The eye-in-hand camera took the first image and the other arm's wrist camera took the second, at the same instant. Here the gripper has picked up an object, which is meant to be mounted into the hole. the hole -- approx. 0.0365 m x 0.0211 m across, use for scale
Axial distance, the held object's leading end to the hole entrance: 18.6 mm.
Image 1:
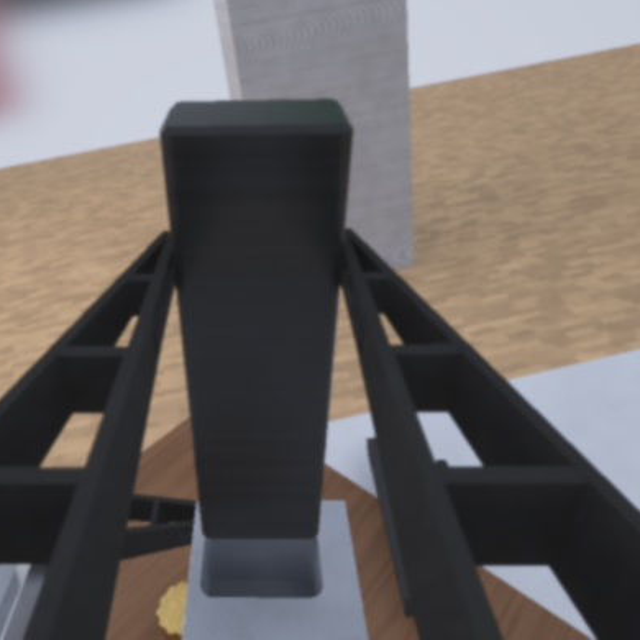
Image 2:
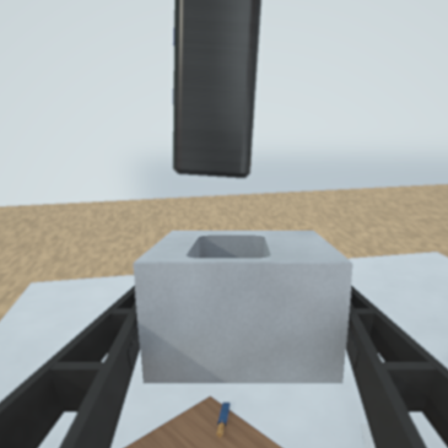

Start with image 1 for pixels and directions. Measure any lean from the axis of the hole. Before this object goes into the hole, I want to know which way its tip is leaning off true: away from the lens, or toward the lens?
Away from the lens

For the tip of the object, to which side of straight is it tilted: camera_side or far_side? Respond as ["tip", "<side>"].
["tip", "far_side"]

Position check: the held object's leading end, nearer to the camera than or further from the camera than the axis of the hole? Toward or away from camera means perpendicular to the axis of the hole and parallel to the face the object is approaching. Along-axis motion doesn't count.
further
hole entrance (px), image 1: x=261, y=561
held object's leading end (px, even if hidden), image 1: x=259, y=510
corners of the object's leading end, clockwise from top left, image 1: x=209, y=487, x=310, y=487, x=315, y=537, x=205, y=536
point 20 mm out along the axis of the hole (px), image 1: x=260, y=519
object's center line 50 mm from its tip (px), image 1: x=258, y=390
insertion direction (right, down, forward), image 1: [0.02, 0.89, 0.45]
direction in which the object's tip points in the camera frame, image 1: [0.02, 0.86, 0.51]
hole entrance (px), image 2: x=230, y=245
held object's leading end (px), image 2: x=215, y=176
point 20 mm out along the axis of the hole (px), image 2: x=229, y=170
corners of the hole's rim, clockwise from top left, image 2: x=199, y=235, x=264, y=235, x=272, y=258, x=183, y=258
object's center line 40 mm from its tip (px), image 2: x=222, y=1
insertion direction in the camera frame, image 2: [0.00, 0.96, 0.29]
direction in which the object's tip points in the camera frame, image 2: [-0.06, 0.95, 0.29]
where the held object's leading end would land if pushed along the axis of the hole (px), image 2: x=216, y=245
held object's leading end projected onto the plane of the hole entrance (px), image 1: x=260, y=550
